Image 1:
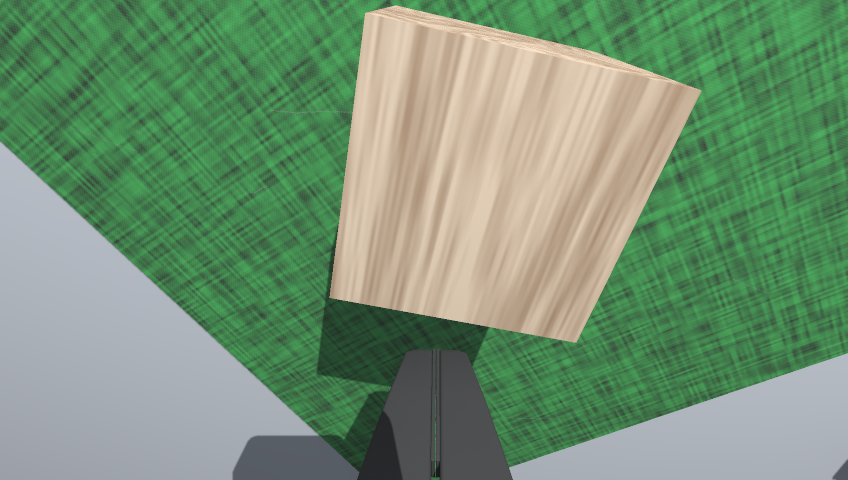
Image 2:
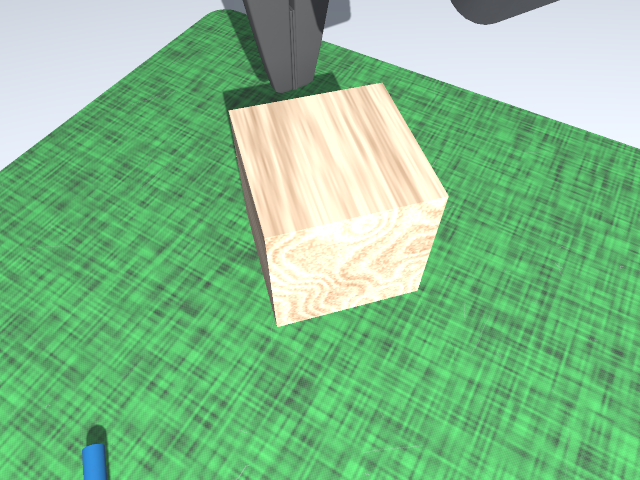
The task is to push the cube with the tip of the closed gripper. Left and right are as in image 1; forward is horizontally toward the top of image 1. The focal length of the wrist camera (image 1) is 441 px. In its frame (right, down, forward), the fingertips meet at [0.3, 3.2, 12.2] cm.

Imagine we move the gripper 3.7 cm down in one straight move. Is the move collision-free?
Yes

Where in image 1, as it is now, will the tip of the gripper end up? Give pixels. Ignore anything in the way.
[436, 280]

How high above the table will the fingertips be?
0.9 cm
